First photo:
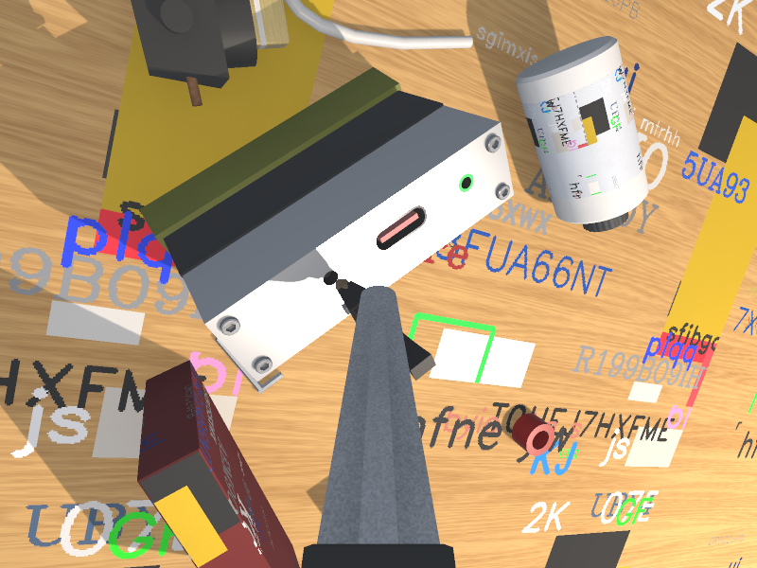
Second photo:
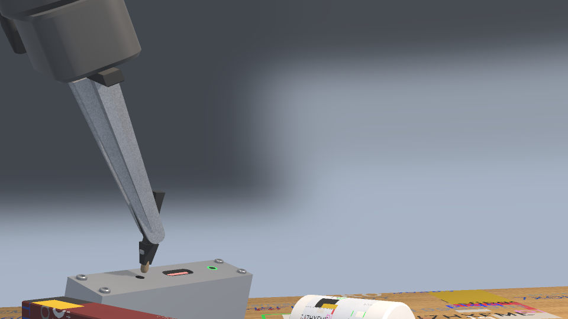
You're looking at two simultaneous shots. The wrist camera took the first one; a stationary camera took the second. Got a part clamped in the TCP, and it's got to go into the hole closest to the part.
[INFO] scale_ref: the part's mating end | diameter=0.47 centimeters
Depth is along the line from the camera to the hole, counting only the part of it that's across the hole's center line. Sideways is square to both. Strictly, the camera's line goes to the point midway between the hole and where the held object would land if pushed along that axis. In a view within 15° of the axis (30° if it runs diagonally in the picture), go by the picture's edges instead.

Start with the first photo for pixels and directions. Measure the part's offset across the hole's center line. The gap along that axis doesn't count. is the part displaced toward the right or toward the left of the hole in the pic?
toward the right

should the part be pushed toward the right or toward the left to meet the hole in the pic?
toward the left

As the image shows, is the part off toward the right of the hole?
Yes

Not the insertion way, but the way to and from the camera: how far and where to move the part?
1.3 mm closer to the camera
